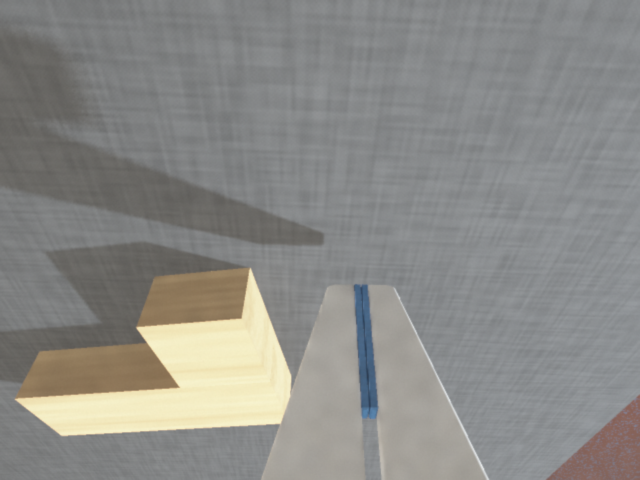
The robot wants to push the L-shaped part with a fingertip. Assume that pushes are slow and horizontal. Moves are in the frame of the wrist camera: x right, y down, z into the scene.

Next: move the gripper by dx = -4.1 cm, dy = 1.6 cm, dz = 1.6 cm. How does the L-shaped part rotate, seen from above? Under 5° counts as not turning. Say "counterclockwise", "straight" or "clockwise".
counterclockwise

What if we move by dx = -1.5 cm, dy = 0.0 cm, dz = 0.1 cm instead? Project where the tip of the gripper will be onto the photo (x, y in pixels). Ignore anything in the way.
(300, 289)

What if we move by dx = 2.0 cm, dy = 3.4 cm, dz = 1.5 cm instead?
(426, 404)
